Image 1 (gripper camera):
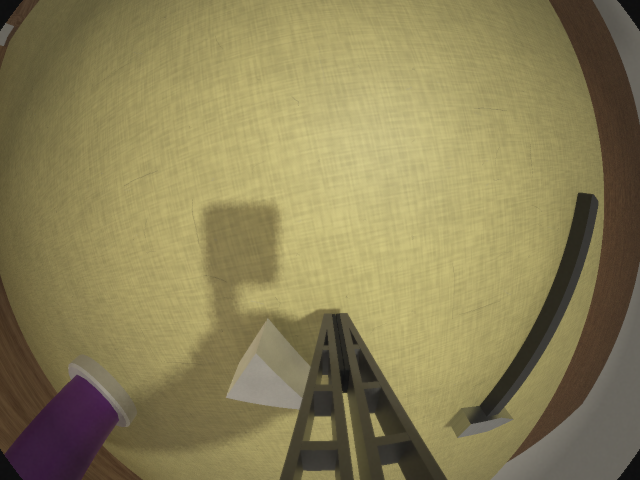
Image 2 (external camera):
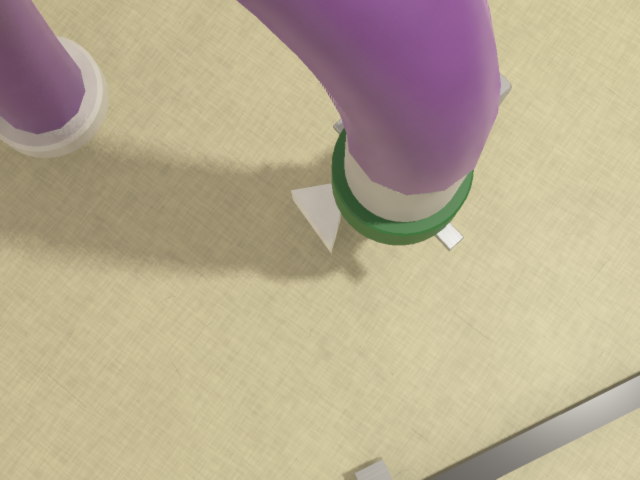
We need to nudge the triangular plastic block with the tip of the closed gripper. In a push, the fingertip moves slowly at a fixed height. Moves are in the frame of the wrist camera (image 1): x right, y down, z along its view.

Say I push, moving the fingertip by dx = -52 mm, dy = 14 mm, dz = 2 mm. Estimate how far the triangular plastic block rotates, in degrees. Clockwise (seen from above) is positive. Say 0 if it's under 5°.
-55

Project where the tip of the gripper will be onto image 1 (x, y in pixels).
[237, 343]

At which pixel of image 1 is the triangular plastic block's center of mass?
[270, 370]

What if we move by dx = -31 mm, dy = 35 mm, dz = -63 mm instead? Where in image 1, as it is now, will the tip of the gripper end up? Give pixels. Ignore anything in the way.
[249, 470]
